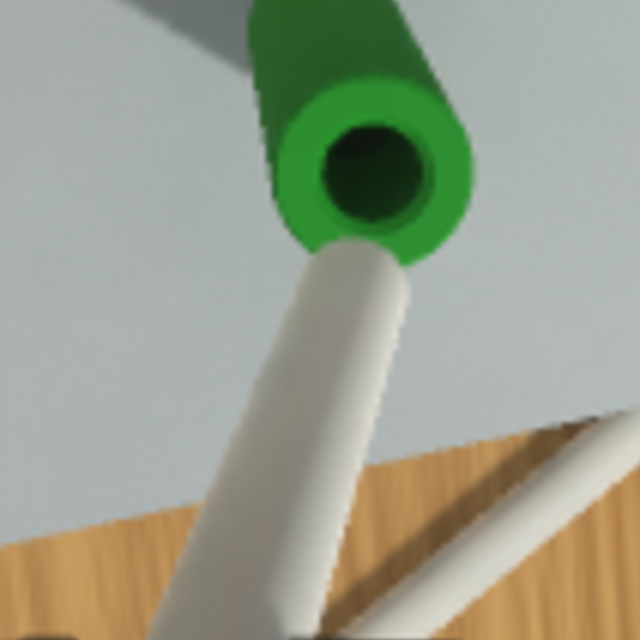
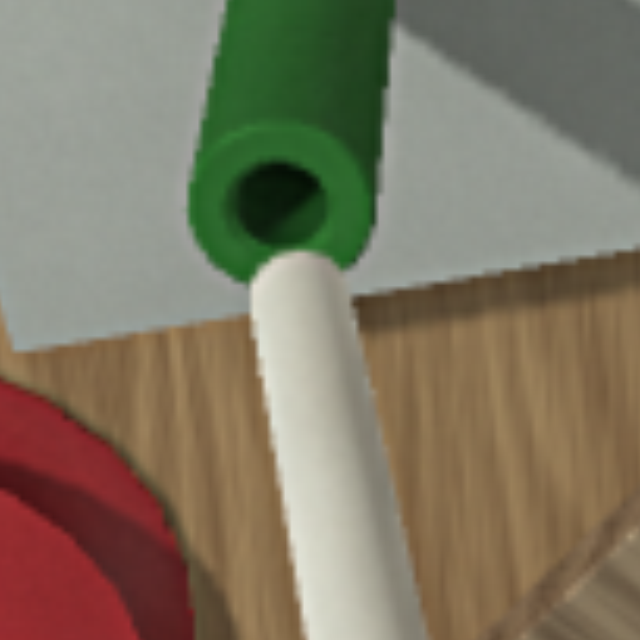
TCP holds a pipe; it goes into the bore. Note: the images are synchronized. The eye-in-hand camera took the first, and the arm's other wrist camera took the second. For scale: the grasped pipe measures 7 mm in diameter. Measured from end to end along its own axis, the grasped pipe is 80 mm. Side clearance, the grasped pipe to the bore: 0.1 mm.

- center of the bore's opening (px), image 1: (372, 175)
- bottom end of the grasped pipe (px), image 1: (352, 291)
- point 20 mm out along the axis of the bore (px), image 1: (394, 239)
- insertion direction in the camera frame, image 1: [0.01, -0.16, 0.99]
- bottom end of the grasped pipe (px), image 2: (299, 296)
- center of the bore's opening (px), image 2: (280, 210)
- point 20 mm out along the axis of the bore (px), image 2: (262, 338)
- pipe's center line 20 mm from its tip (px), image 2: (327, 438)
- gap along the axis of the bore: 20 mm
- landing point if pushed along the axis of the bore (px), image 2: (315, 170)
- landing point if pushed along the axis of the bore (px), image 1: (335, 222)

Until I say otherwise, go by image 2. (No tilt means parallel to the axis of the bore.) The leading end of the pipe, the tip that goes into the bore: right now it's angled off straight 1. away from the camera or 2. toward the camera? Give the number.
1

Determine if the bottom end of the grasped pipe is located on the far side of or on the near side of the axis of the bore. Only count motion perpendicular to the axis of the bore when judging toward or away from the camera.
near side

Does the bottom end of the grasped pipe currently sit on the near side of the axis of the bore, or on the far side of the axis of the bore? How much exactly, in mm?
4 mm to the near side
